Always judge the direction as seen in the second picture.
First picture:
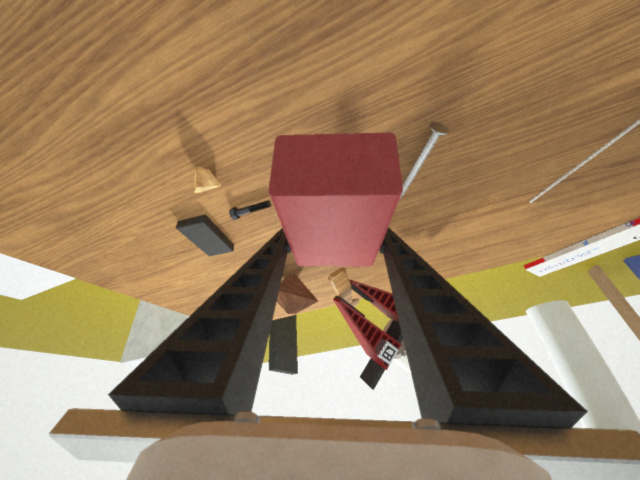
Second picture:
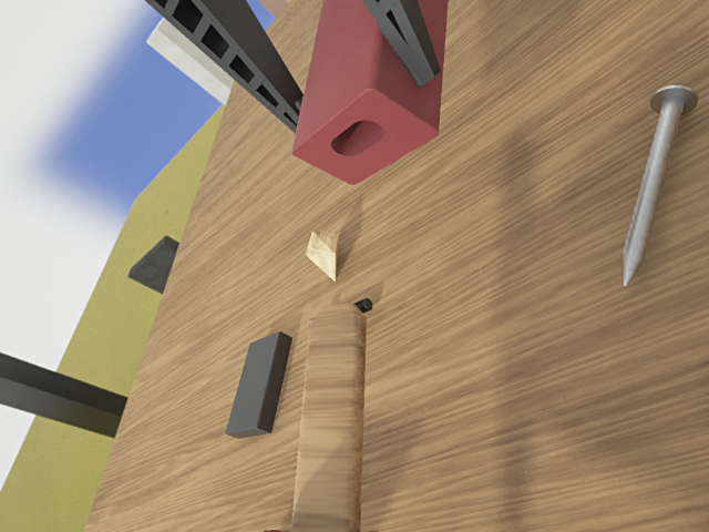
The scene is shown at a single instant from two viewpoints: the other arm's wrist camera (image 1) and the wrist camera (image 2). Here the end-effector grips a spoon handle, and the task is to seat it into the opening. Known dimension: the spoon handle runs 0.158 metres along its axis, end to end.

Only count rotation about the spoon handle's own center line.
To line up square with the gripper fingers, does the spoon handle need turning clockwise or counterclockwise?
Clockwise
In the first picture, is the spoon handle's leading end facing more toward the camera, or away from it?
Toward
